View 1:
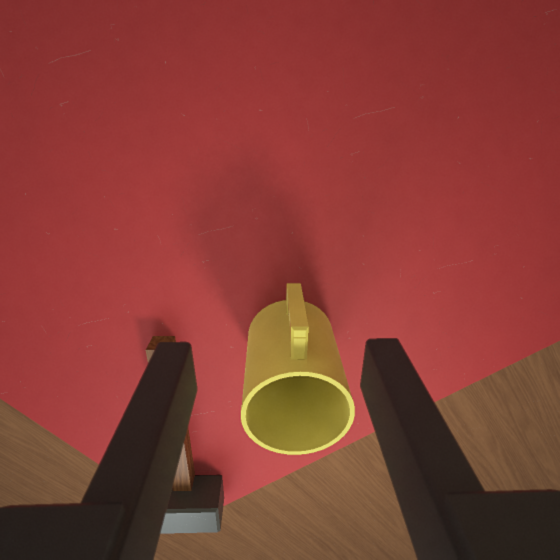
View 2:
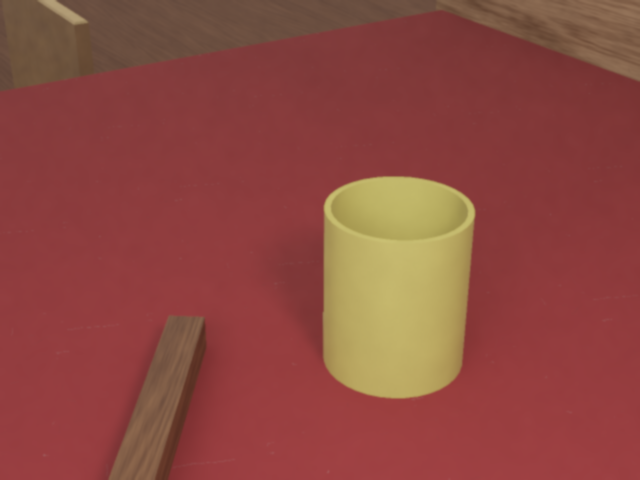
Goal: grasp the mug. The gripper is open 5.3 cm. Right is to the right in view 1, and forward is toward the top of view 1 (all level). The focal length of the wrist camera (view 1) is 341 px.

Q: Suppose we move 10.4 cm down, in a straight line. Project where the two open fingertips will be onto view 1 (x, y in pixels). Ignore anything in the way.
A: (229, 248) and (319, 247)

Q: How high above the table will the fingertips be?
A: 9.3 cm

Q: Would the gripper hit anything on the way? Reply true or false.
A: false
